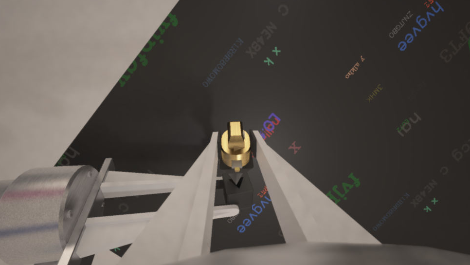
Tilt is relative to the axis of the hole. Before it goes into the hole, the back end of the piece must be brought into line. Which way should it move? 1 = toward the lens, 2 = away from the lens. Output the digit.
2
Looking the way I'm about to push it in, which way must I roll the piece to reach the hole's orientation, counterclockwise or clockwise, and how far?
Counterclockwise, 10°.
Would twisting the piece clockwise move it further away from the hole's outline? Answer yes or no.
Yes
